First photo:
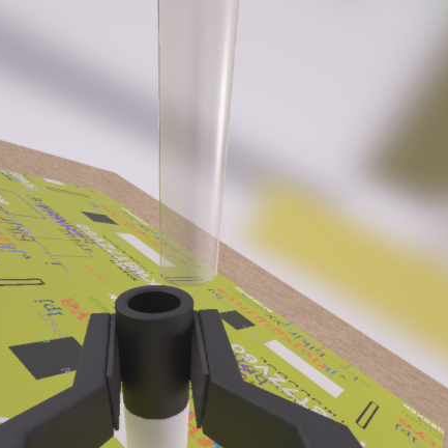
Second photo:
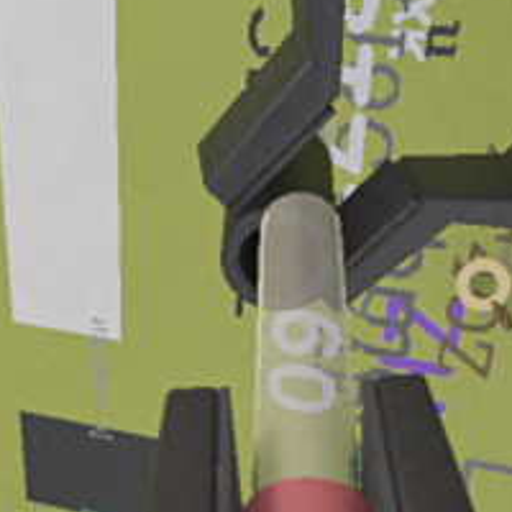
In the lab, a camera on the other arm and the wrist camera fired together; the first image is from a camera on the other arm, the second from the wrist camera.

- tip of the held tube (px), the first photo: (187, 276)
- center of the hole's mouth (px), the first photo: (154, 300)
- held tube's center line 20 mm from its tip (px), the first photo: (191, 185)
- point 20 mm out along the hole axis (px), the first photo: (152, 228)
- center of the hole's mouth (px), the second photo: (279, 262)
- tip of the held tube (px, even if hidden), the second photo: (300, 226)
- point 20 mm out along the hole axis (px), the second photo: (279, 325)
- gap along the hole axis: 12 mm
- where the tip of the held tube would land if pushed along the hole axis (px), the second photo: (299, 192)
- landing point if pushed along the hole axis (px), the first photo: (186, 319)
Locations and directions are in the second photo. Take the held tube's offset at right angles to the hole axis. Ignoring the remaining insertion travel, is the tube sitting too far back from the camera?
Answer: No.
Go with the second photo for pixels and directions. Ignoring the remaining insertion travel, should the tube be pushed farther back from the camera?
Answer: Yes.
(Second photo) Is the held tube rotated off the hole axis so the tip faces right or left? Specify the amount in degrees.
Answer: 0 degrees
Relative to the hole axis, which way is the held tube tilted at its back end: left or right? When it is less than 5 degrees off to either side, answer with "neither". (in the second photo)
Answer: neither
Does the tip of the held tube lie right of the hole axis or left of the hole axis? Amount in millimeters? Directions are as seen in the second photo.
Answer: 4 mm right
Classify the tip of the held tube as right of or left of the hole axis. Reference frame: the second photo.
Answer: right
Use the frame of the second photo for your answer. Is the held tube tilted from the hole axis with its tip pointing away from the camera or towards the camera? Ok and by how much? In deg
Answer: 0 degrees
